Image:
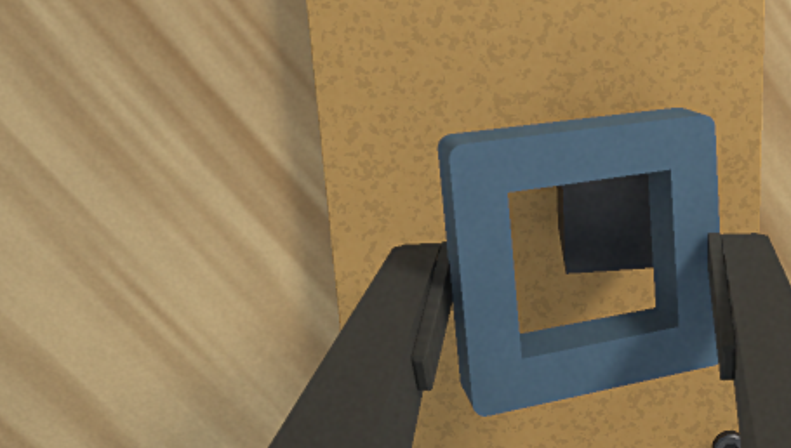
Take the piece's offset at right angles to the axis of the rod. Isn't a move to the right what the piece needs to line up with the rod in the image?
Yes

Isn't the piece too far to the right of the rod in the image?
No

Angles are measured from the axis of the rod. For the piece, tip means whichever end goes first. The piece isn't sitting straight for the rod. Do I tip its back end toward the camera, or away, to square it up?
Away

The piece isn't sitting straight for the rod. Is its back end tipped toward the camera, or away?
Toward

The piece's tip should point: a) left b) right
b

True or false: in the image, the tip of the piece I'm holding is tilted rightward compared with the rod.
False

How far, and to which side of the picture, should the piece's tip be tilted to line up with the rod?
14° to the right
